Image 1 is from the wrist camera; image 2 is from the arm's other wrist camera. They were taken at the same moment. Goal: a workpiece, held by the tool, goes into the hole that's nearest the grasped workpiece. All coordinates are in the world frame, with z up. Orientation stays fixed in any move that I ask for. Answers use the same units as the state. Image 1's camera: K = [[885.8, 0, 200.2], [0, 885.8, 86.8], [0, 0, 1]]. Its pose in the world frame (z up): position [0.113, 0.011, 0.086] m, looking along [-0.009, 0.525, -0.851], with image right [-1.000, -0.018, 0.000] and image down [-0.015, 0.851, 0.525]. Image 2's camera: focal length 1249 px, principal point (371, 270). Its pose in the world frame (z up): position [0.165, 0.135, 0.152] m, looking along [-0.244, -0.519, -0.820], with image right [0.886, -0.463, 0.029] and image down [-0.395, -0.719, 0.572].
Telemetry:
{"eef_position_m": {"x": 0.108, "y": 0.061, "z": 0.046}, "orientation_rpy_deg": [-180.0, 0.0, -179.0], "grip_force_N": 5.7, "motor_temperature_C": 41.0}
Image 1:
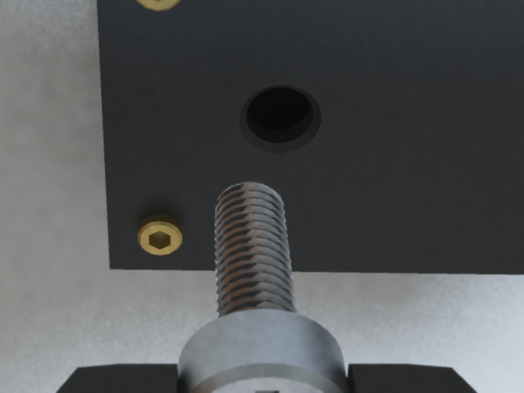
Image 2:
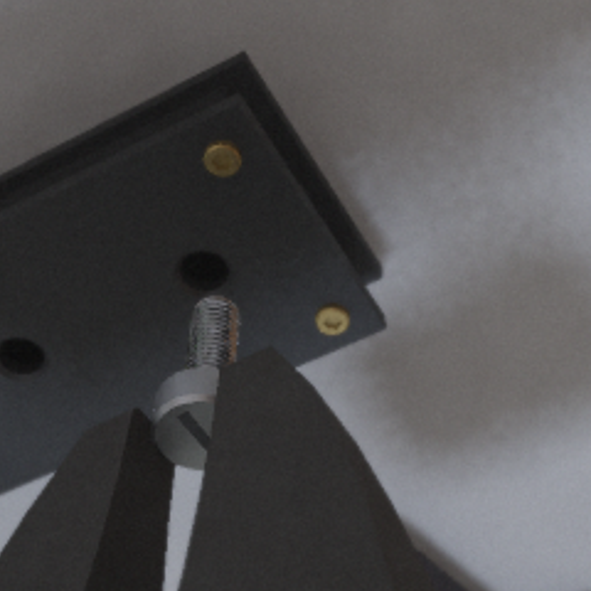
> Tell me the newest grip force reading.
5.7 N

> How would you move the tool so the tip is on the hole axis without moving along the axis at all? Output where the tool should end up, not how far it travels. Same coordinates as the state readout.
{"x": 0.104, "y": 0.060, "z": 0.046}

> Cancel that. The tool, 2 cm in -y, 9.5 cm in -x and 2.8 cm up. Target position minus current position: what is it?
{"x": -0.095, "y": -0.020, "z": 0.028}
